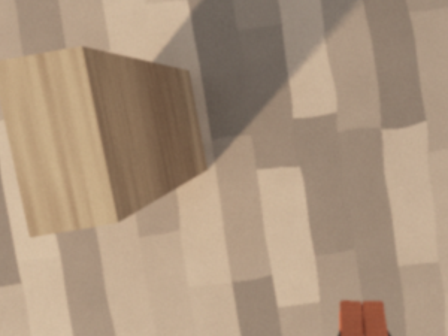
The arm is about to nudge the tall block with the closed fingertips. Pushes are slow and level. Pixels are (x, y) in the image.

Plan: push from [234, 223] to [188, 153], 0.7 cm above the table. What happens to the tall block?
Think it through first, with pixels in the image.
In the image, it goes mostly up.
The center of mass is at [130, 131]. Projected to the push's height, it's at [169, 125].
The push's line passes through the center of mass.
Pushing up, through the center of mass, slides it with almost no turn.
Answer: It slides along with almost no turn.
